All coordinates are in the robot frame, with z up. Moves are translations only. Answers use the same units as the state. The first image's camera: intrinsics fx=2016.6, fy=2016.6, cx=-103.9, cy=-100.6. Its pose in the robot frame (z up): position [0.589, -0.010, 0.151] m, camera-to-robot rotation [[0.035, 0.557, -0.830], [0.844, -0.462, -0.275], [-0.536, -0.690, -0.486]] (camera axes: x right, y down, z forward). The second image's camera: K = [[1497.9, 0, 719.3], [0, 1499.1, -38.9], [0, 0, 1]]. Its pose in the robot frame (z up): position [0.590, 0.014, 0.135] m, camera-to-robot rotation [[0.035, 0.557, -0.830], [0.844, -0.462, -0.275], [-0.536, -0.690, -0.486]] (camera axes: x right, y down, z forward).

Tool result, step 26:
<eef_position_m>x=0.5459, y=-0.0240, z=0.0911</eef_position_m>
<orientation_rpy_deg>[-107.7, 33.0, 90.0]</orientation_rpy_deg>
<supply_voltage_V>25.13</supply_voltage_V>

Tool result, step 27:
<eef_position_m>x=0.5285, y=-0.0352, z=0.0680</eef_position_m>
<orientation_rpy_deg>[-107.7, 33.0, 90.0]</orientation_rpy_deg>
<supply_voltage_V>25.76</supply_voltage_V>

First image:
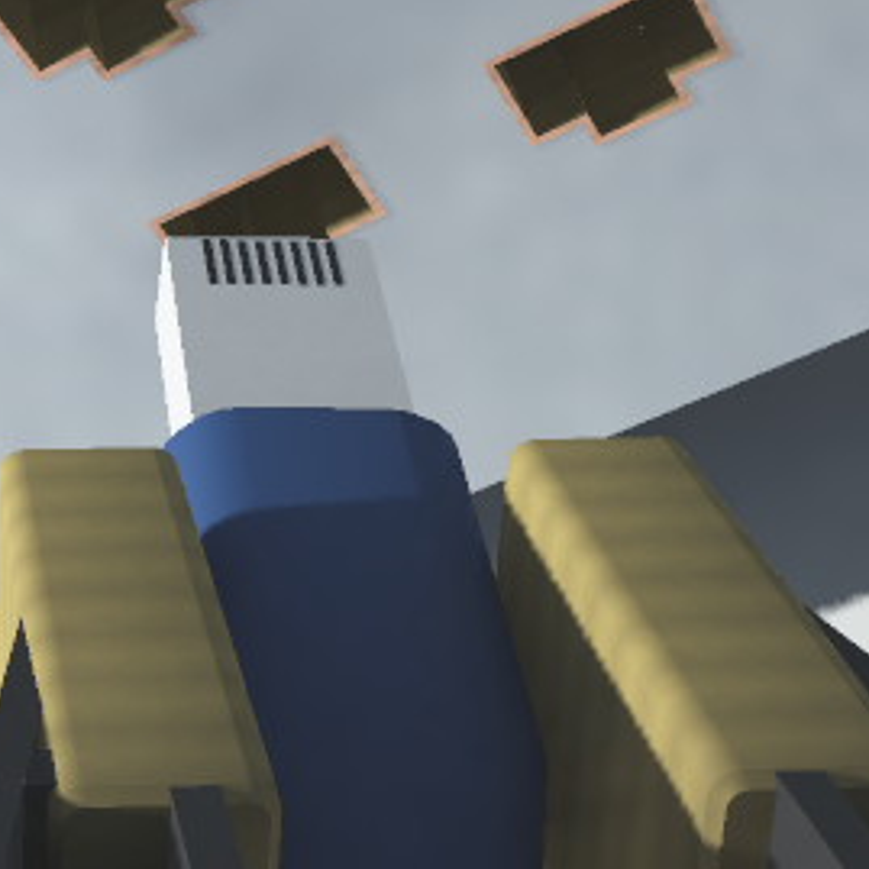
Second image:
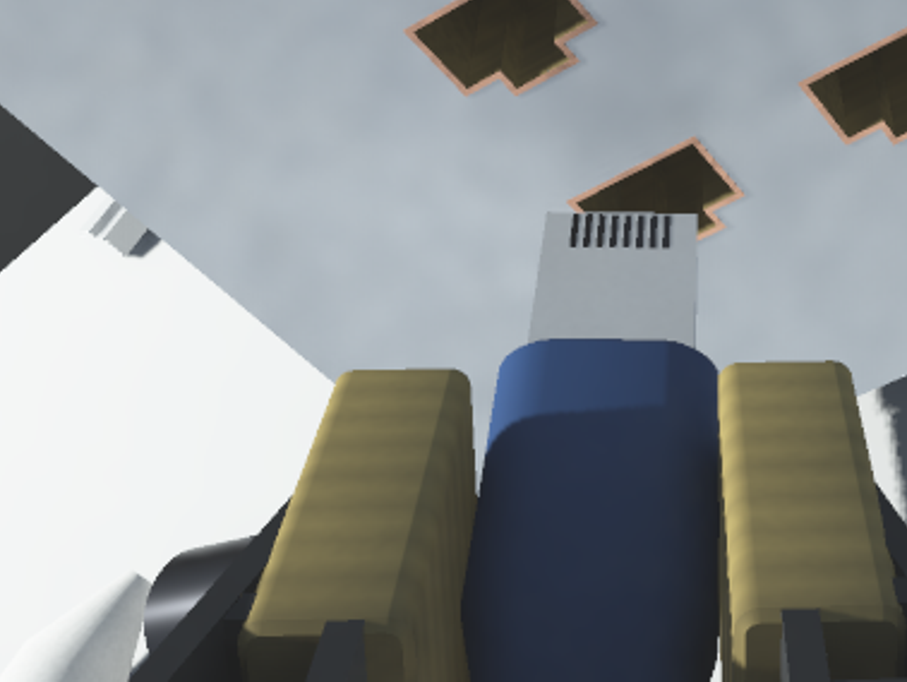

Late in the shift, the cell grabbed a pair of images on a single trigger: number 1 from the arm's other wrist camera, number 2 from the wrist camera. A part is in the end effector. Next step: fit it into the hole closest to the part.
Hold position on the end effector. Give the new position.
x=0.5285, y=-0.0352, z=0.0680

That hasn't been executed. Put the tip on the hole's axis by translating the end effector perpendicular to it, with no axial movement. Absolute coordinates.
x=0.5285, y=-0.0351, z=0.0636
